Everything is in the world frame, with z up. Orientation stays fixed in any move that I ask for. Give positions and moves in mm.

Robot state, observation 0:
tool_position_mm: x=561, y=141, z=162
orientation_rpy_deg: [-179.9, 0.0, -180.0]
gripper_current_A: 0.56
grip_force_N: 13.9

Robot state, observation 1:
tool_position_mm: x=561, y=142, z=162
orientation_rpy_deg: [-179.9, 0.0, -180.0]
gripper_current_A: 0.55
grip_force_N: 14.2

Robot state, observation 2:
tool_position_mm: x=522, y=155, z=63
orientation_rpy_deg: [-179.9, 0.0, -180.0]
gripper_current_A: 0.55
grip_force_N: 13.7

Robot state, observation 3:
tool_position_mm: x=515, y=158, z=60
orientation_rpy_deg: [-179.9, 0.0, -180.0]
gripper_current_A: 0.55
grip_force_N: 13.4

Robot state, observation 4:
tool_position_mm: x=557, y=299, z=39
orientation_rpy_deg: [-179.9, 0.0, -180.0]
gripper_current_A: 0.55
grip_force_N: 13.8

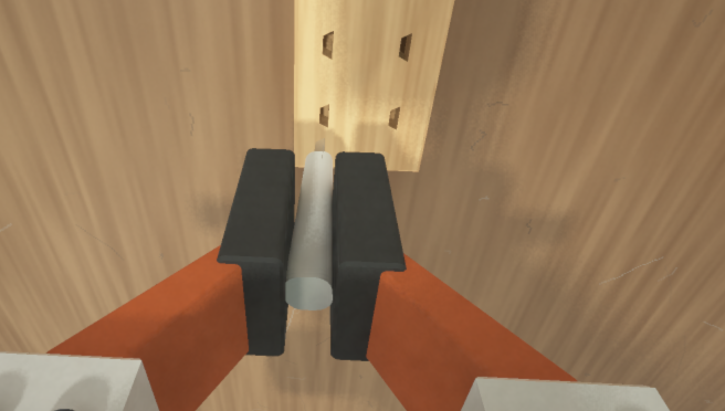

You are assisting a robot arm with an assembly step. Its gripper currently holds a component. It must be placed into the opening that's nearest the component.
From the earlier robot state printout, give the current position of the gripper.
x=557, y=299, z=39
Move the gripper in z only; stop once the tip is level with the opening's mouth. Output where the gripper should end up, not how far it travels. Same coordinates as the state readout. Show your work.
Now at x=557, y=299, z=39
Move by x=0, y=0, z=-12
x: 557 + 0 = 557
y: 299 + 0 = 299
z: 39 - 12 = 27
Answer: x=557, y=299, z=27
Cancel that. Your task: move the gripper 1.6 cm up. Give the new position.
x=557, y=299, z=55
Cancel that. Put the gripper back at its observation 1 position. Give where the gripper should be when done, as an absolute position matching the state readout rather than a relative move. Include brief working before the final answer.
Now at x=557, y=299, z=39
Move by x=4, y=-157, z=123
x: 557 + 4 = 561
y: 299 - 157 = 142
z: 39 + 123 = 162
Answer: x=561, y=142, z=162
